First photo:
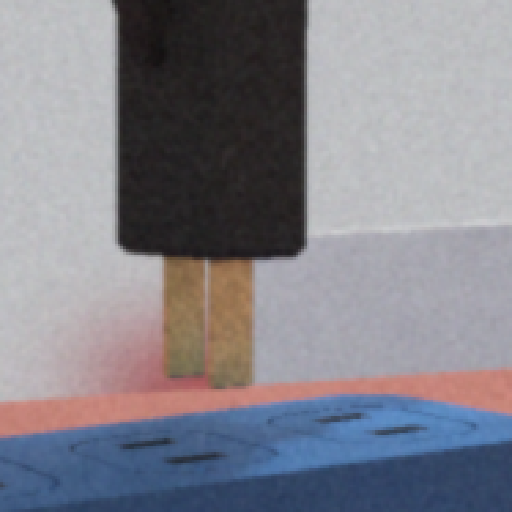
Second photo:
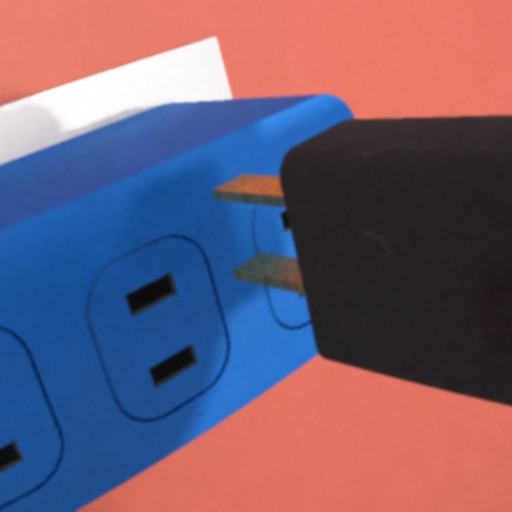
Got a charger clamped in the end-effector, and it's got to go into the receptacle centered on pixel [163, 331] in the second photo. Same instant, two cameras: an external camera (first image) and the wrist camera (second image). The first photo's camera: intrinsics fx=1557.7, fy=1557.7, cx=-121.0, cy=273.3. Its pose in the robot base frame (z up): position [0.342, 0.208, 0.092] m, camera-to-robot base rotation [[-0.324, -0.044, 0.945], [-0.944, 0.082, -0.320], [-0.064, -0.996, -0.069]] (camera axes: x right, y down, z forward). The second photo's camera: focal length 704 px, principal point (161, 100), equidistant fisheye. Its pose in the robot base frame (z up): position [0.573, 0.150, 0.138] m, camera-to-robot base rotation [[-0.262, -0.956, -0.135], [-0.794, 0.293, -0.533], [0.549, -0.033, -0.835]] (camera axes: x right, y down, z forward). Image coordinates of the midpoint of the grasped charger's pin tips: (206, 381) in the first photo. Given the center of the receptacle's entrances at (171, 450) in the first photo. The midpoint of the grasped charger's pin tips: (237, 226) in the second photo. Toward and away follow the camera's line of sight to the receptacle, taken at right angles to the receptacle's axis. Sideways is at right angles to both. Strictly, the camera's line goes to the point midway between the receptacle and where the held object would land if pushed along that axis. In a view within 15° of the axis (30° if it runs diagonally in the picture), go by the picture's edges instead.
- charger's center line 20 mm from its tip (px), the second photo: (343, 241)
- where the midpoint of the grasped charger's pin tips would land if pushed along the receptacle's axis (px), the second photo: (210, 221)
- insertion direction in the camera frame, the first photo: [0.06, 1.00, 0.07]
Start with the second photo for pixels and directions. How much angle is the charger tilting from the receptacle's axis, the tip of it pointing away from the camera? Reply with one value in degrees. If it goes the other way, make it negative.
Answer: -3
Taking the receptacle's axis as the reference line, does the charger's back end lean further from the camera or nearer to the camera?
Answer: further
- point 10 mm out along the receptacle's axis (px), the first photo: (167, 377)
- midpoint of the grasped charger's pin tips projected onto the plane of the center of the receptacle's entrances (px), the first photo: (209, 426)
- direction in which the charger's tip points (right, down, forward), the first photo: [0.01, 1.00, 0.06]
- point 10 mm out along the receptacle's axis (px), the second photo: (202, 347)
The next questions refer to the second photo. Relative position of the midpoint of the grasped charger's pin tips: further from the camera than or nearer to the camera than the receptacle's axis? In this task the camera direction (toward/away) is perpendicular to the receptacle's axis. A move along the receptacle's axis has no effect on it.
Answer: further
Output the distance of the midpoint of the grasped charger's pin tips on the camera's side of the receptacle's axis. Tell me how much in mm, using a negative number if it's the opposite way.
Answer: -2.6
